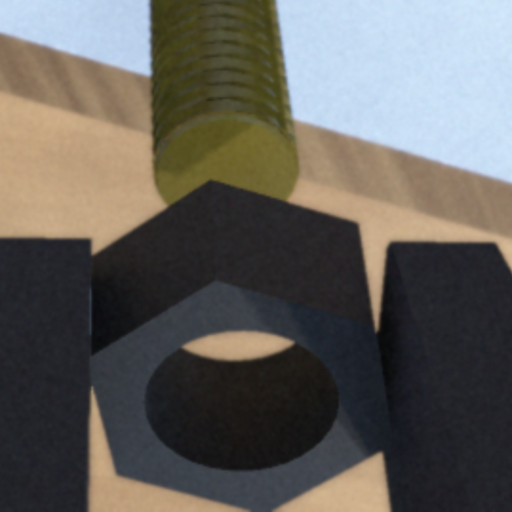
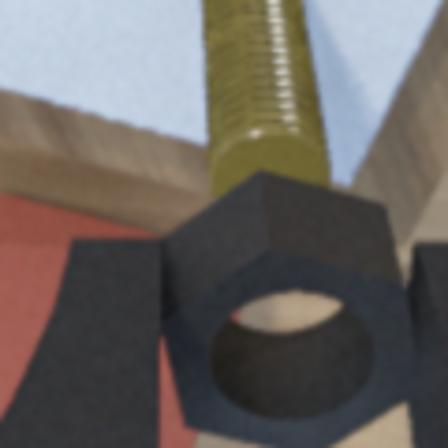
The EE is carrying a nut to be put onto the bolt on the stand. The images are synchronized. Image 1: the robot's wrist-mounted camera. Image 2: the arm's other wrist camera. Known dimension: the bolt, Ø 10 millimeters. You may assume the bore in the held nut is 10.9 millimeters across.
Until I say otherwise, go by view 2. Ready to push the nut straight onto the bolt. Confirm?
Yes. It's lined up and straight, so slide it straight on.
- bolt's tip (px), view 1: (226,175)
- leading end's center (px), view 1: (234,293)
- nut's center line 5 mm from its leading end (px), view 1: (238,356)
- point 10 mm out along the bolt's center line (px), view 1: (234,281)
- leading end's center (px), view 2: (280,271)
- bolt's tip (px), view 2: (271,181)
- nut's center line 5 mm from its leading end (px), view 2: (287,321)
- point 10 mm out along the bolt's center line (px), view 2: (280,269)
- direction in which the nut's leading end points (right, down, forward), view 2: [-0.01, -0.43, 0.90]
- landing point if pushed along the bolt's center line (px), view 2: (270,177)
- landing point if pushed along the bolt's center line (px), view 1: (226,179)
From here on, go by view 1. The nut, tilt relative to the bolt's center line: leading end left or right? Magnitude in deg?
right, 0.8°
